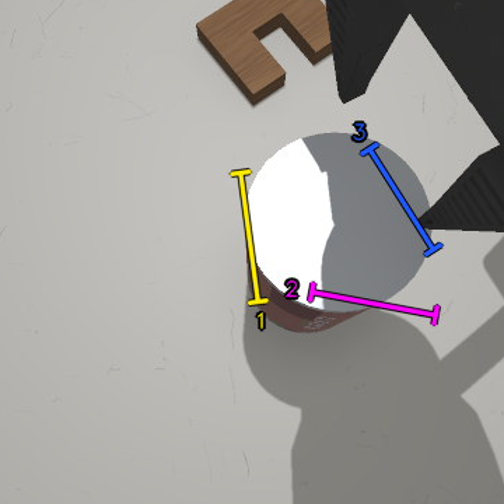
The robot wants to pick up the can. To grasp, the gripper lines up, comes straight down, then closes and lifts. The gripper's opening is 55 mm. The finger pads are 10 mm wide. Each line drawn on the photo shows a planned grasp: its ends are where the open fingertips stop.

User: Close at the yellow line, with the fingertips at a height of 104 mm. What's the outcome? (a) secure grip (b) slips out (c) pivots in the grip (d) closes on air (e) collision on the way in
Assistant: b
